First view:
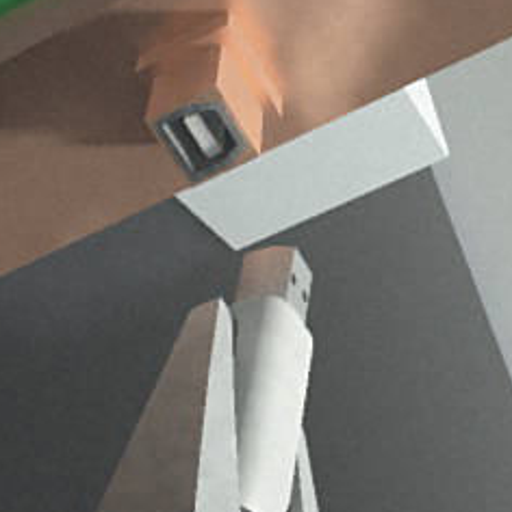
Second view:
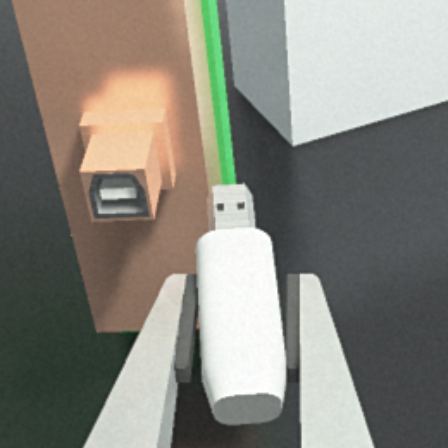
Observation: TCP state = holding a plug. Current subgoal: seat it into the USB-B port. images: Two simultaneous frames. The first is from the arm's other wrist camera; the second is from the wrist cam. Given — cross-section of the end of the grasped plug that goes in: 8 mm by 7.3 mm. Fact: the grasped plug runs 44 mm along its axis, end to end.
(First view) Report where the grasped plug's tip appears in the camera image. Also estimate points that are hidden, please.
(280,265)
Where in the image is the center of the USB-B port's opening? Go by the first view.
(202,138)
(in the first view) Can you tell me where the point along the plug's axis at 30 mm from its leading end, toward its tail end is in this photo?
(250,431)
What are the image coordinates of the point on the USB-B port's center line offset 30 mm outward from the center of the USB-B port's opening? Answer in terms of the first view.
(183,265)
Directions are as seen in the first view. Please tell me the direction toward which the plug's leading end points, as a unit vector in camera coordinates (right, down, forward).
[0.11, -0.76, 0.65]
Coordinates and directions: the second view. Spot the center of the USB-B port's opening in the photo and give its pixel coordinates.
(117,196)
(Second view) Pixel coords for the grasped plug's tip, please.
(229,199)
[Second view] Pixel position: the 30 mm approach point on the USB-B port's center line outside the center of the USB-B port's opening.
(89,303)
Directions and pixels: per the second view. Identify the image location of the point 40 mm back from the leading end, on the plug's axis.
(245,383)
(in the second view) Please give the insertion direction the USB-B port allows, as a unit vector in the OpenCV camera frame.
[0.00, -0.64, 0.77]
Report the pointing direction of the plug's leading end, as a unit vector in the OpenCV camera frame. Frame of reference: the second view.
[-0.10, -0.76, 0.64]
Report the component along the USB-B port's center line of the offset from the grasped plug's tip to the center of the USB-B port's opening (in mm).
3.6 mm
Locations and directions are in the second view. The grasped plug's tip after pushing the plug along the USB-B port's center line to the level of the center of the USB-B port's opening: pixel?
(230,187)
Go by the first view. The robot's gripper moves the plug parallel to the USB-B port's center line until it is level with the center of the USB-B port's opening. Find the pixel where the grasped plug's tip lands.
(281,251)
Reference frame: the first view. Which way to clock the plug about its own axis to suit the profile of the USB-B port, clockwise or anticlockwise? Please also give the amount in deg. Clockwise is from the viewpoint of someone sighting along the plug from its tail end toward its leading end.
anticlockwise, 3°
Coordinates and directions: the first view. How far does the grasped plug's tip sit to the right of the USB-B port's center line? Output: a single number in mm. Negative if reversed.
12.2
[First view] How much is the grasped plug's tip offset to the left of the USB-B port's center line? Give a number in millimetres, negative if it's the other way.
-12.2
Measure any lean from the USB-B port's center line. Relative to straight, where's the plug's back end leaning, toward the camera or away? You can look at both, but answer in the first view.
It's leaning away from the camera.
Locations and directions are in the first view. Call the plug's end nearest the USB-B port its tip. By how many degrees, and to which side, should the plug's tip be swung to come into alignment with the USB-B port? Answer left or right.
5 degrees, left
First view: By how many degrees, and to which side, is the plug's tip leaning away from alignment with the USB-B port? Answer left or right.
5 degrees, right
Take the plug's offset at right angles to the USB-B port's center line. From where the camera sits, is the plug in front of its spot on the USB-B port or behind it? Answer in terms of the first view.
behind
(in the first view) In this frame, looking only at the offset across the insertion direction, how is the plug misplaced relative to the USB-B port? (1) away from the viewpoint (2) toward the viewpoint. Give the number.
1
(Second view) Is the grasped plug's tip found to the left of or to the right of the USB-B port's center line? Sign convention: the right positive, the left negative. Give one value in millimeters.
19.8
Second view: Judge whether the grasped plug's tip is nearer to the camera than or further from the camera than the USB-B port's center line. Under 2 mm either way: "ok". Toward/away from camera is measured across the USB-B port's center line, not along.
nearer
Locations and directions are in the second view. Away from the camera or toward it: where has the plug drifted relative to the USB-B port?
Toward it
